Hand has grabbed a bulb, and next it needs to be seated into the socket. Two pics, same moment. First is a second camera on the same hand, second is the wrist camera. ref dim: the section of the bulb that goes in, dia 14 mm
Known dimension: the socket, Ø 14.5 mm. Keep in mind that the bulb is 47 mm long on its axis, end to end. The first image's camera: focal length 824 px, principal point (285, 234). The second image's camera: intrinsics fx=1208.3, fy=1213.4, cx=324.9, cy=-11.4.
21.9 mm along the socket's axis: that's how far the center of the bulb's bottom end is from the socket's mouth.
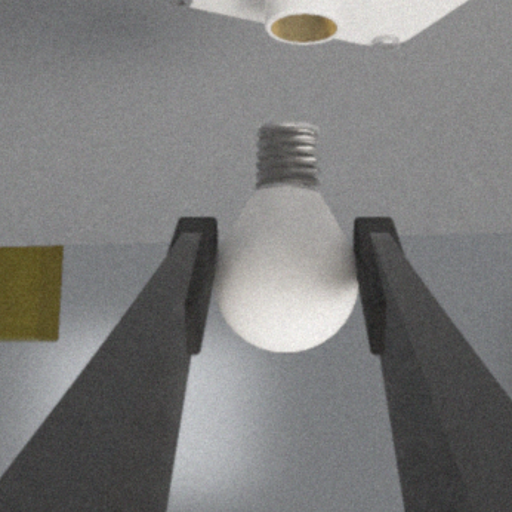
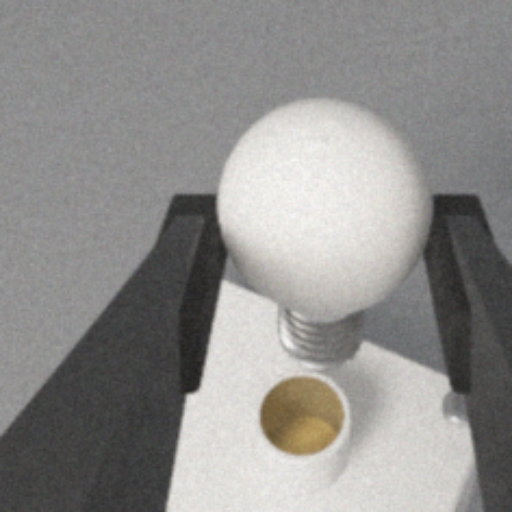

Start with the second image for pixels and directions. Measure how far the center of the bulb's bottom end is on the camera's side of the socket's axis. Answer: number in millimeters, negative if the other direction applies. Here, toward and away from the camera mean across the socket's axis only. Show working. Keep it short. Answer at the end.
The second image: leading end at (321, 333), socket at (301, 414)
The first image: leading end at (288, 129), socket at (304, 28)
Let g be the gap along the axis, d the offset away from the second image's camera, and s the offset to the right in the second image
s ≈ 3.2 mm
In the second image it looks 12.0 mm out along the axis: 0.46 g + 0.89 d - 0.01 s = 12.0
In the first image it looks 20.7 mm out along the axis: 0.91 g + 0.42 d = 20.7
Solving: g = 21.7 mm, d = 2.3 mm
Final answer: -2.3
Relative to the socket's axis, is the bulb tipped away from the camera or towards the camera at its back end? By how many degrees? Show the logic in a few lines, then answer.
If it were straight, the bulb would be seen about 31° from end-on
It's seen about 33° from end-on
Its back end leans 33 - 31 = 2° away from the camera, so its leading end points towards the camera
Final answer: 2° away
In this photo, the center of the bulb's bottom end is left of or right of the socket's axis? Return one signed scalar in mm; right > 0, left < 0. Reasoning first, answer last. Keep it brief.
Leading end at (321, 333), socket at (301, 414)
Gap along the axis ≈ 21.9 mm
Pushed straight in, it lands at (320, 403)
Its miss has a component of 19.0 px right
Scale that way ≈ 5.9 px/mm
Offset = 19.0 / 5.9 = 3.2 mm
Final answer: +3.2
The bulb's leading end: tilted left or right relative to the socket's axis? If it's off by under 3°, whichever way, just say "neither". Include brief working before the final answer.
Leading end at (321, 333)
30 mm back along its center line: (325, 212)
If it were straight, that would be at (321, 218)
The difference has a component of 3.6 px right
At about 7.09 px/mm, that's 3.6 / 7.09 = 0.5 mm
Its back end leans asin(0.5 / 30) = 1° that way, so its leading end points left
Final answer: neither
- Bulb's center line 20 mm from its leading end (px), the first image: (286, 222)
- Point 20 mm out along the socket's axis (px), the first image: (303, 117)
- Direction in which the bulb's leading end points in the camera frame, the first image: [0.02, -0.99, 0.15]
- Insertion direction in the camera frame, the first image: [0.01, -0.98, 0.19]
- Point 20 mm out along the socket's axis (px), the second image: (300, 352)
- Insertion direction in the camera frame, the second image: [-0.01, 0.73, 0.68]
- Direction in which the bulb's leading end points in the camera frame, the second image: [-0.02, 0.75, 0.66]
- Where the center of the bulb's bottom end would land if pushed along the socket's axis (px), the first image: (289, 33)
